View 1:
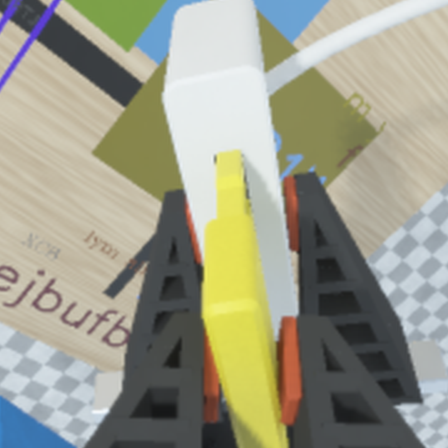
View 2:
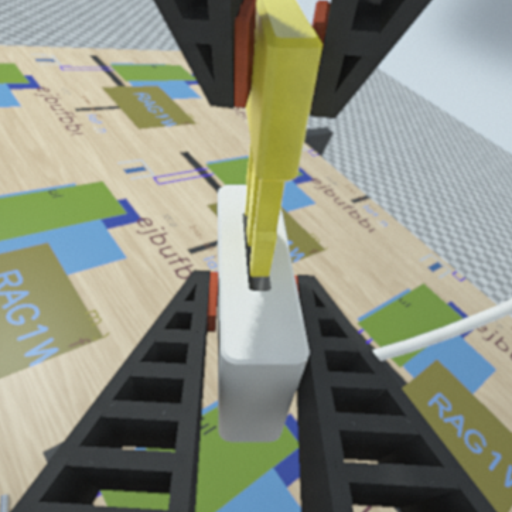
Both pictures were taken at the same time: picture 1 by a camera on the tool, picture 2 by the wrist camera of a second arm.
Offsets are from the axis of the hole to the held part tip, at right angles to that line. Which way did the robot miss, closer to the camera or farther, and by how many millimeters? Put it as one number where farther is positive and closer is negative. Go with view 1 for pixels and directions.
-2.4 mm
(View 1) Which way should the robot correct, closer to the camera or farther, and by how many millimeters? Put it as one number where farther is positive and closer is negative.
+2.4 mm
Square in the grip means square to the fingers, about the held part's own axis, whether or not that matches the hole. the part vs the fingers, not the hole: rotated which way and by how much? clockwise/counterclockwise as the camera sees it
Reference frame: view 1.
counterclockwise, 12.8°
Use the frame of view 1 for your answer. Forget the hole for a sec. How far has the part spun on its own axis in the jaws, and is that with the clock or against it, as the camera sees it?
12.8 degrees against the clock
